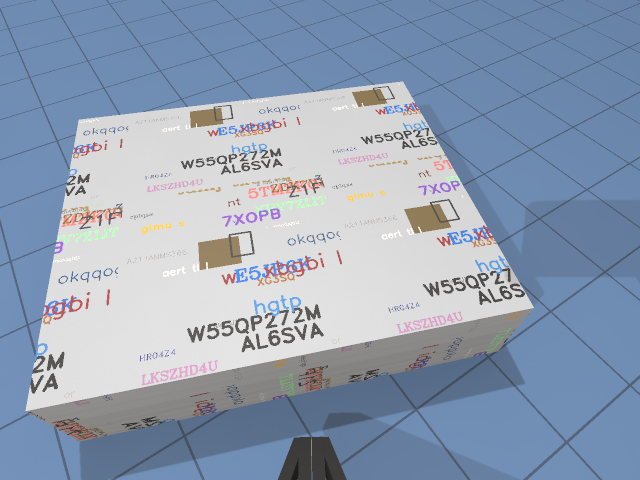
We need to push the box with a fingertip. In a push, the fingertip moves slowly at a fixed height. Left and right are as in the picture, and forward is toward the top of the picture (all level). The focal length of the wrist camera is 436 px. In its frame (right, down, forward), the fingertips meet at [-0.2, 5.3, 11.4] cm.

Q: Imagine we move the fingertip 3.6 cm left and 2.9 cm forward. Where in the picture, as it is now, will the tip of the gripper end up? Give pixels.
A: [192, 337]

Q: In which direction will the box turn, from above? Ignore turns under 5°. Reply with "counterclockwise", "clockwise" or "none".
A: clockwise

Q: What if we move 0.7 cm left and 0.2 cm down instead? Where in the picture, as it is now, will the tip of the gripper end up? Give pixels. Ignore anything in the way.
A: [285, 445]
